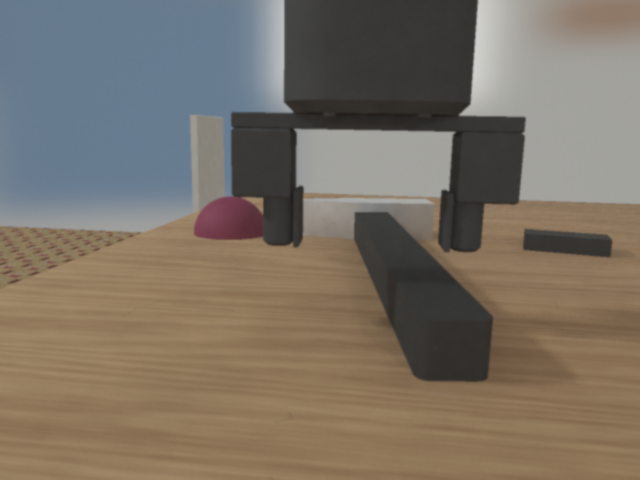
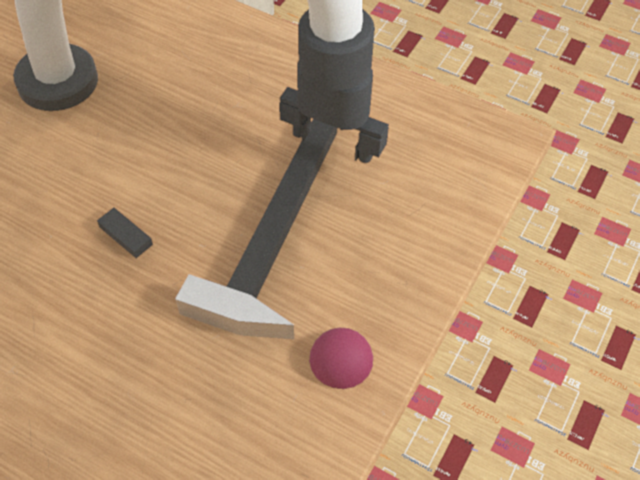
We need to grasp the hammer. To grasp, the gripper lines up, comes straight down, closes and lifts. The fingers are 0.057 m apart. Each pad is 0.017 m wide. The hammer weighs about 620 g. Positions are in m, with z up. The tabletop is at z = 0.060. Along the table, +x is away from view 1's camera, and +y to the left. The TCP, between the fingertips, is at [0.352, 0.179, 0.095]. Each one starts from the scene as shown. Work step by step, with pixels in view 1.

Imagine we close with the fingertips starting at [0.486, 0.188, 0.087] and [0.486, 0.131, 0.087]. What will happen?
Open fingertips: [337, 215] and [424, 217]
Their height above the table: 0.027 m
Way in: clear.
Between the pads: nothing. They close 0.005 m short of it.
Answer: The fingers miss it, and close on air.

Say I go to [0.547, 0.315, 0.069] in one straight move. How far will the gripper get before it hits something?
Path of the gripper's tip: [370, 245] to [171, 222]
Height above the table: 0.035 m to 0.009 m
After 0.212 m, a finger hits the dome at [224, 222].
Answer: About 0.212 m

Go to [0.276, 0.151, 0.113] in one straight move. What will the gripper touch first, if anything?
Path of the gripper's tip: [370, 245] to [505, 241]
Height above the table: 0.035 m to 0.053 m
Nothing is in the way.
Answer: Nothing

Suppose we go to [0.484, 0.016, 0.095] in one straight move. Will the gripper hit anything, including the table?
Path of the gripper's tip: [370, 245] to [600, 208]
Height above the table: 0.035 m to 0.035 m
Nothing is in the way.
Answer: No
